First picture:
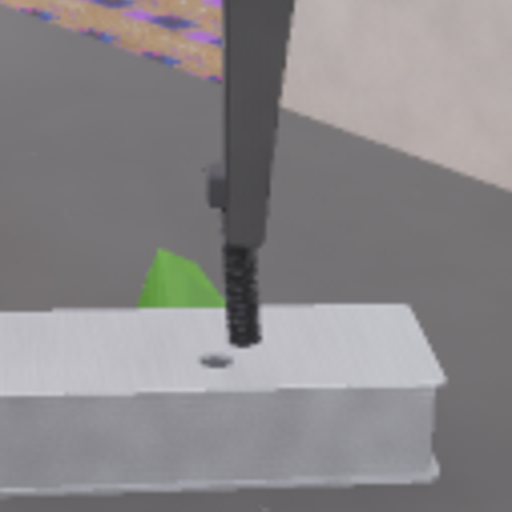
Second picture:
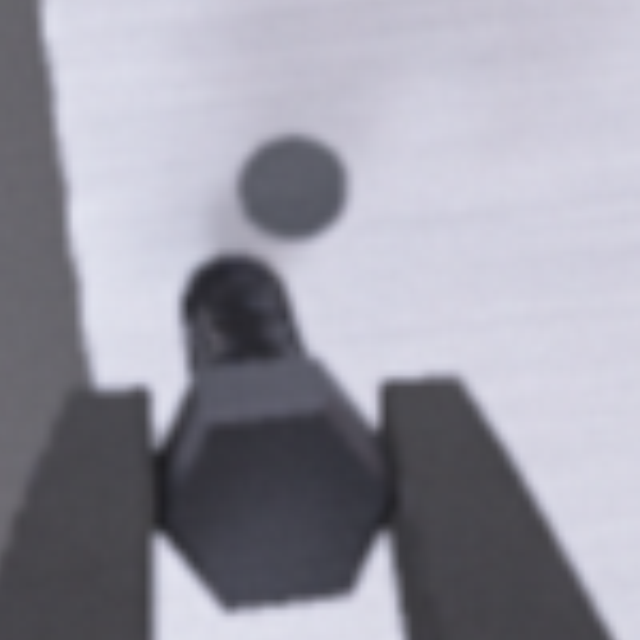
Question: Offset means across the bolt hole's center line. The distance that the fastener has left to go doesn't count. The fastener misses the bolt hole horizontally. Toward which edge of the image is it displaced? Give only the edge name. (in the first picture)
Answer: right
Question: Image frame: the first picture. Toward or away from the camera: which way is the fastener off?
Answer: Toward the camera
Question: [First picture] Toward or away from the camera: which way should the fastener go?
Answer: Away from the camera
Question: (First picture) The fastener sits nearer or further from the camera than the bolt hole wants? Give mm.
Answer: Nearer, 5 mm.
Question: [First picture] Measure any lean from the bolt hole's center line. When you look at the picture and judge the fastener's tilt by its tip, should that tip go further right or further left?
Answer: The tip should go further left.
